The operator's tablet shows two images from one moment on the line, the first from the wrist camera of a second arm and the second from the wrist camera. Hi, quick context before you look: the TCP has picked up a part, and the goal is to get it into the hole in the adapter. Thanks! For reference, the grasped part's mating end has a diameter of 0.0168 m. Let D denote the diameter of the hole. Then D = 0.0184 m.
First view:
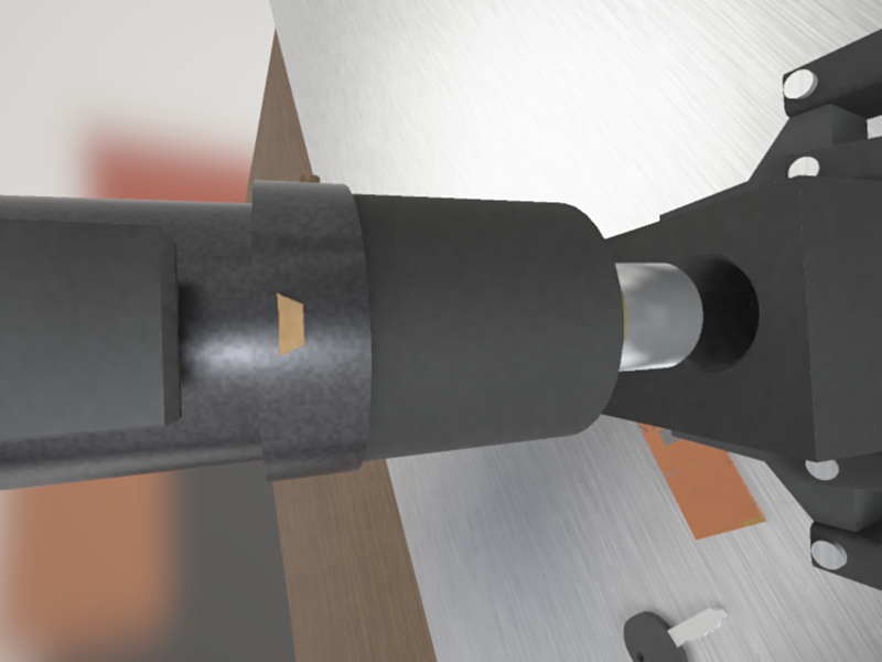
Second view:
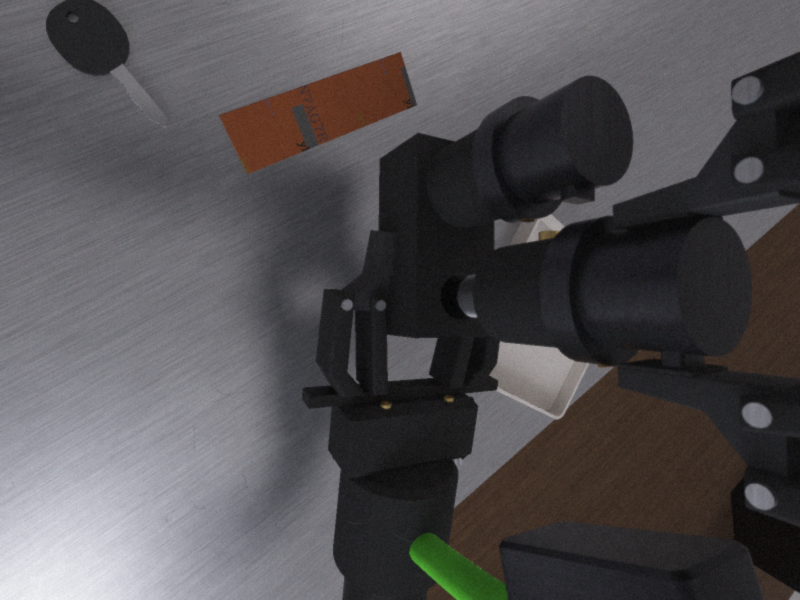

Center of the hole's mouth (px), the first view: (705,313)
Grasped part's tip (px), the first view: (662,315)
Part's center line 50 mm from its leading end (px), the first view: (351,328)
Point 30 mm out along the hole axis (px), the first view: (546,320)
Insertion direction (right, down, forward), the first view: [0.95, -0.04, 0.30]
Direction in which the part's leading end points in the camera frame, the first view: [0.95, -0.04, 0.30]
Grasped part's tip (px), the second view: (473,296)
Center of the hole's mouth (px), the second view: (460,296)
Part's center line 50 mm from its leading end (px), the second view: (581,291)
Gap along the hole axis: 8.8 mm
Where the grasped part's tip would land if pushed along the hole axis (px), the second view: (460,296)
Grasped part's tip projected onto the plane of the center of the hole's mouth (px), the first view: (705,313)
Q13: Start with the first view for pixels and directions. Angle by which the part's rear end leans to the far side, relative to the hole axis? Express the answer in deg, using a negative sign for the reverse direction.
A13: 0
